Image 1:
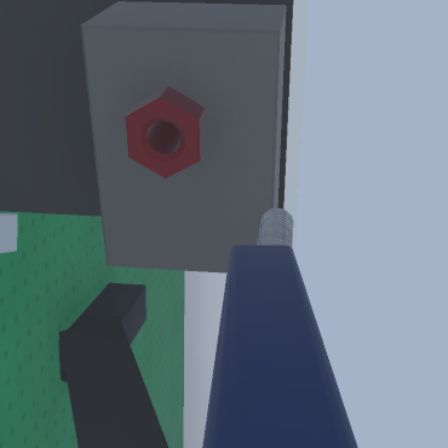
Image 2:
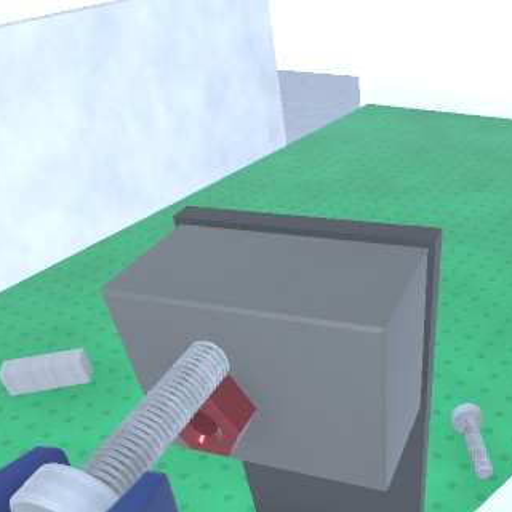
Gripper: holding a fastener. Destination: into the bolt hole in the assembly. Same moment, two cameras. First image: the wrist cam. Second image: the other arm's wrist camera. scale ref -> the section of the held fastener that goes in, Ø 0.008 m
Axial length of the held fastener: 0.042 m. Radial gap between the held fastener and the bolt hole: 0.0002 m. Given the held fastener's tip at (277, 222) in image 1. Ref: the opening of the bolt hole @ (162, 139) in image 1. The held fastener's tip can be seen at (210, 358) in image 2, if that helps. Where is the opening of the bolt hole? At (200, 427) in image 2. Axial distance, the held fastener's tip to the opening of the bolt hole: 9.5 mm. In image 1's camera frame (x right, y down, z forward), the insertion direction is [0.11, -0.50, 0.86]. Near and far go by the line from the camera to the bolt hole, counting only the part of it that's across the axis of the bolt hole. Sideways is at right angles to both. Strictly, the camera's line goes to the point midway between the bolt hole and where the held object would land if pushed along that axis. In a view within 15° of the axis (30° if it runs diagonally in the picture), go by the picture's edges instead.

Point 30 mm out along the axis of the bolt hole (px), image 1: (133, 190)
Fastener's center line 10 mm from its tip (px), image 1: (274, 242)
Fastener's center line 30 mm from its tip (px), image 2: (111, 474)
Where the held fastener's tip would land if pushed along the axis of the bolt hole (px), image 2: (234, 330)
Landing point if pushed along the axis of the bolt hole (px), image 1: (279, 205)

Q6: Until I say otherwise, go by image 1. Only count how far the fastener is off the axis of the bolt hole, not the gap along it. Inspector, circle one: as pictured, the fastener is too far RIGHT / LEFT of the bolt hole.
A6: Right

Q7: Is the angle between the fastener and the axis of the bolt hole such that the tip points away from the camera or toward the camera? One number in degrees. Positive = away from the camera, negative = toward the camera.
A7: 0

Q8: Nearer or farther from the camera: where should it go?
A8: nearer

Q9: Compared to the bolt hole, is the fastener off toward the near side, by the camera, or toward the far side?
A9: Toward the far side, 7 mm.
